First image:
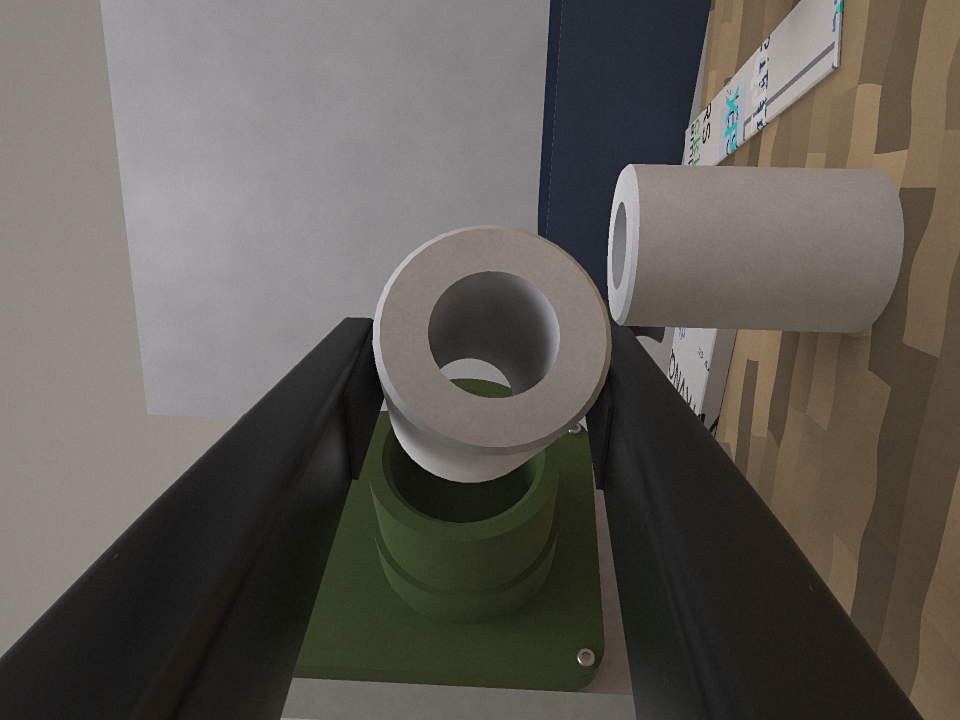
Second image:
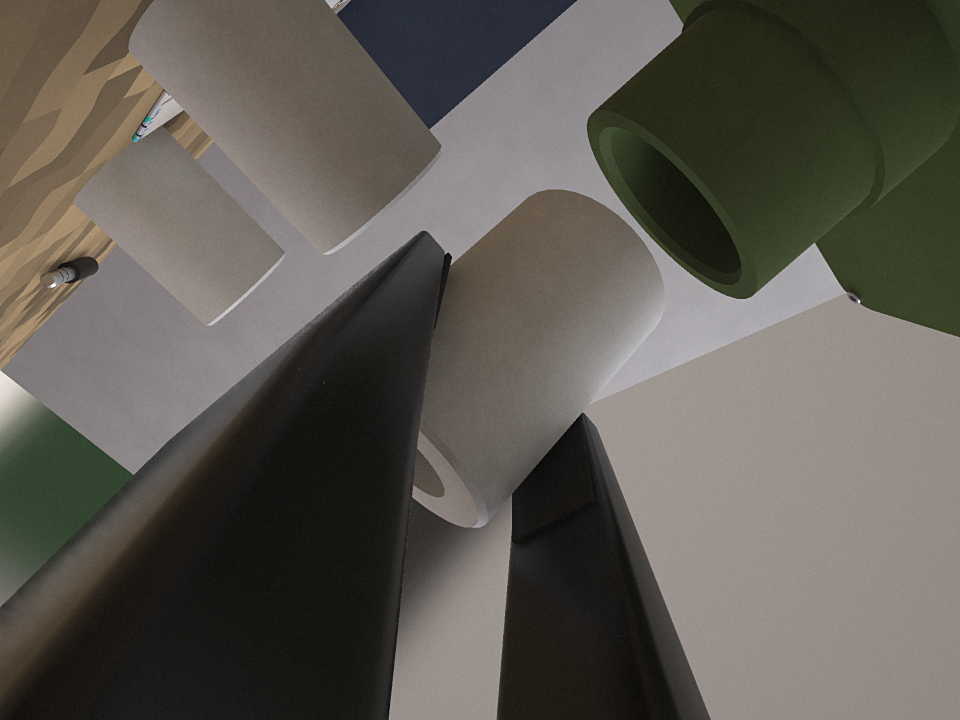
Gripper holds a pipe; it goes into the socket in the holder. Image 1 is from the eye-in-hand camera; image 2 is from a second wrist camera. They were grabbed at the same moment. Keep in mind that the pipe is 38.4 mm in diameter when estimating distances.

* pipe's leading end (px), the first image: [469, 401]
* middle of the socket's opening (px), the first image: [463, 452]
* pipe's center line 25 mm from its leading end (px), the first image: [478, 377]
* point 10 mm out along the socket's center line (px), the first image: [462, 429]
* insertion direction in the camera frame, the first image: [0.01, 0.67, 0.74]
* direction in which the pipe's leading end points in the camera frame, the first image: [-0.08, 0.25, 0.97]
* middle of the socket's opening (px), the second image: [666, 208]
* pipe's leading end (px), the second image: [584, 269]
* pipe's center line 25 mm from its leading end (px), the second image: [511, 343]
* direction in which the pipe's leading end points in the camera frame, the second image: [0.64, -0.64, 0.42]
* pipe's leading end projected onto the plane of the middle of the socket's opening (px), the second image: [661, 201]
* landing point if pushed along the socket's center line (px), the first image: [471, 452]
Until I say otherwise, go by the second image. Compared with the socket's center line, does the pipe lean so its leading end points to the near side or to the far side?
far side
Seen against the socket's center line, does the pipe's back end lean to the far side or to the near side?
near side
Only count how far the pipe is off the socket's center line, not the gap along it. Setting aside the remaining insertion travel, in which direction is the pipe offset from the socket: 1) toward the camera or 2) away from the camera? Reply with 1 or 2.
1
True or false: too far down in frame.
False
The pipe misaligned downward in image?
No
